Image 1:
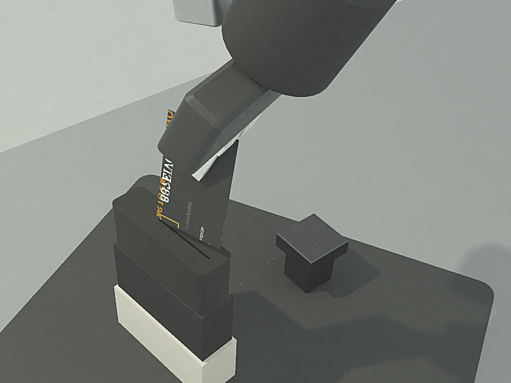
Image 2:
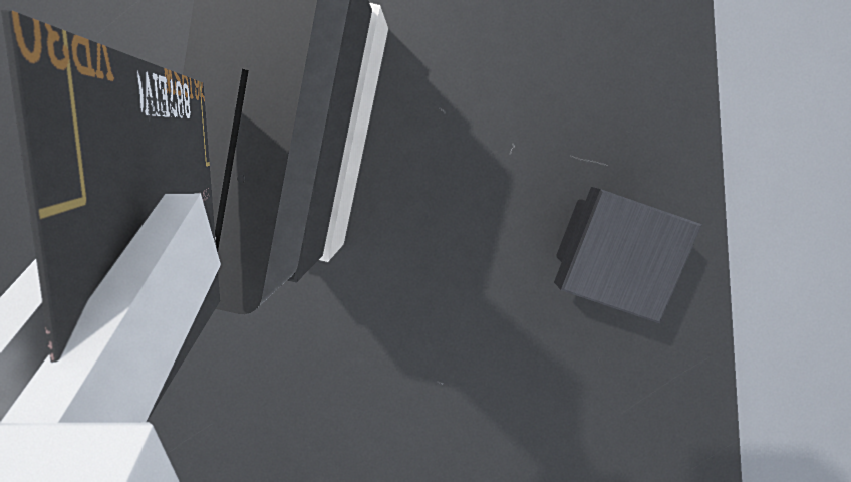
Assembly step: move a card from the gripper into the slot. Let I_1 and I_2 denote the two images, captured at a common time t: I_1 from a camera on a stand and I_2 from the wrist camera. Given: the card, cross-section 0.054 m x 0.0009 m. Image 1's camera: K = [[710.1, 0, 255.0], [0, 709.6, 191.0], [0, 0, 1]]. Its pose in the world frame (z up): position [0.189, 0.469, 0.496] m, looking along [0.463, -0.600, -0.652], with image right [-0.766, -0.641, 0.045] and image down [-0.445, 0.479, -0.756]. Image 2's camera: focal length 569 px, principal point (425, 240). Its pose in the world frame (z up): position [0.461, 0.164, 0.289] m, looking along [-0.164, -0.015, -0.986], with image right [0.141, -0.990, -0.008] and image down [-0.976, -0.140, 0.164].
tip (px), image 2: (210, 196)

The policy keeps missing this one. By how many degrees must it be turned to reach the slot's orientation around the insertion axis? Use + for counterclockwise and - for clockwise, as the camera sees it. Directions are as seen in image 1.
-13°

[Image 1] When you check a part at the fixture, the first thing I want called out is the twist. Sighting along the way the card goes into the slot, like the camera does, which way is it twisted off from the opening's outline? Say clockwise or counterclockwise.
counterclockwise

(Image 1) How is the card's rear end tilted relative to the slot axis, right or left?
right

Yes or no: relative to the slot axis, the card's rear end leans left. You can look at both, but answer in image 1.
no
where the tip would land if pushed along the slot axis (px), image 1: (187, 242)

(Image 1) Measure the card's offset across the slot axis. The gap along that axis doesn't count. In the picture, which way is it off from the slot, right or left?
right

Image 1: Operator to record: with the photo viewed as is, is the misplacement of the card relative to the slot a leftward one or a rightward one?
Rightward

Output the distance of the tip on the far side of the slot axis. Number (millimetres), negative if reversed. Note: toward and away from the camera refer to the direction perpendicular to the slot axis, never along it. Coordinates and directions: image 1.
-4
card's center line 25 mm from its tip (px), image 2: (186, 210)
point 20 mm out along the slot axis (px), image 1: (183, 217)
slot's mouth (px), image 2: (227, 175)
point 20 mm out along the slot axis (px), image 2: (196, 179)
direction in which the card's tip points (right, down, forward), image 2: [-0.17, -0.19, 0.97]
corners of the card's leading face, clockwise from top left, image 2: (199, 89), (203, 89), (219, 295), (216, 295)

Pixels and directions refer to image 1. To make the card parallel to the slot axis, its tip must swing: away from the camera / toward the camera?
away

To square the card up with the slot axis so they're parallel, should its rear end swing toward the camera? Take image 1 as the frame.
yes
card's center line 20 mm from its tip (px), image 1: (190, 209)
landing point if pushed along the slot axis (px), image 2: (223, 193)
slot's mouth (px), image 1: (183, 238)
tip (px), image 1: (187, 233)
